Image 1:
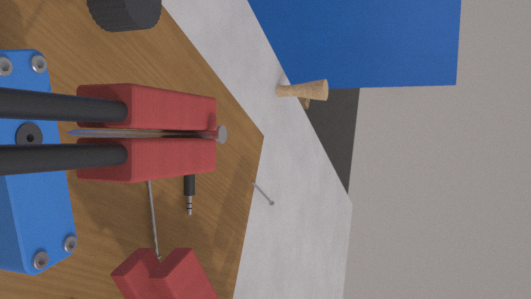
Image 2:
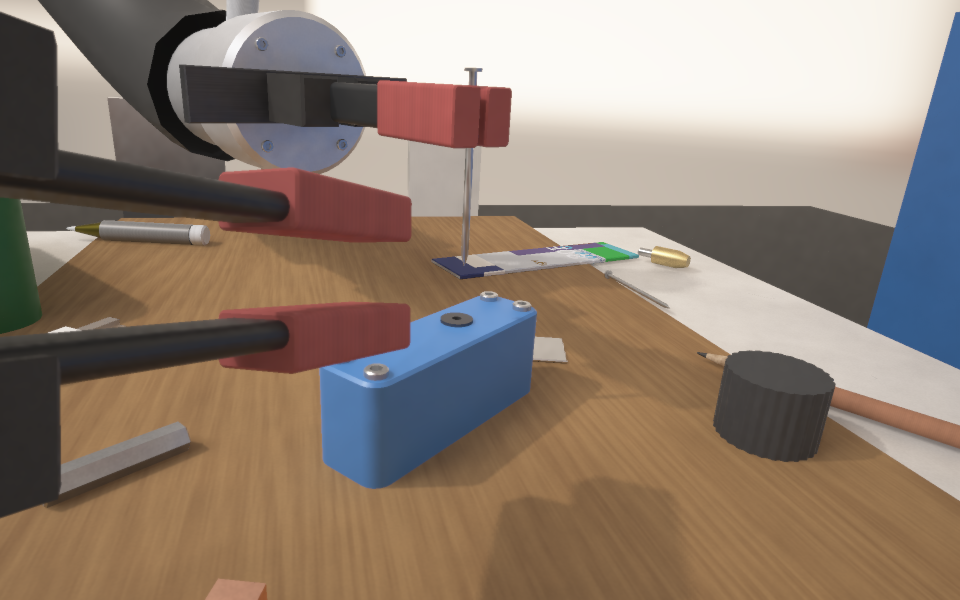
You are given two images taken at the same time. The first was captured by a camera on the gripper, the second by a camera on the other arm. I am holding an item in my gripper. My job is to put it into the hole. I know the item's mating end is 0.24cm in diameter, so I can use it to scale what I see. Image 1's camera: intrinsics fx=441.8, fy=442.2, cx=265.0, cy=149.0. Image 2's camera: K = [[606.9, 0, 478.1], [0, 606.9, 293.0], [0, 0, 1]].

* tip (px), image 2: [464, 265]
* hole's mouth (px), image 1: [30, 138]
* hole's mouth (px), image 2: [456, 318]
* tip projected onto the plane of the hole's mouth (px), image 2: [461, 316]
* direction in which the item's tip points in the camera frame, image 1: [-0.93, -0.02, 0.37]
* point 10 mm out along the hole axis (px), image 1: [51, 138]

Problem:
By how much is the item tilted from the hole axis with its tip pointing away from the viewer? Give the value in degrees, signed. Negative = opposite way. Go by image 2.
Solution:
0

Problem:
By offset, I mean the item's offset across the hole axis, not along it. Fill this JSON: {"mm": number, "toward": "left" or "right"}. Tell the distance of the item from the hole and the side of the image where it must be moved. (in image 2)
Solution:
{"mm": 1.6, "toward": "left"}

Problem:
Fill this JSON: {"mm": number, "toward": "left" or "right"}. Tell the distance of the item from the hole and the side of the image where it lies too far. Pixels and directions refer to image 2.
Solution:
{"mm": 1.6, "toward": "right"}
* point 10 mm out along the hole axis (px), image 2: [458, 288]
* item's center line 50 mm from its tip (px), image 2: [472, 100]
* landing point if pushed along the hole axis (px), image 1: [30, 131]
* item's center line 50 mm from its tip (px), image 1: [196, 134]

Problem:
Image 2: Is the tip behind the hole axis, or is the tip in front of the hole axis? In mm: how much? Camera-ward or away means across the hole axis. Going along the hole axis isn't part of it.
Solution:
behind, 1.4 mm

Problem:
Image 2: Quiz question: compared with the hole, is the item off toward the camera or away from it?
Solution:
Away from it
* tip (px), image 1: [67, 132]
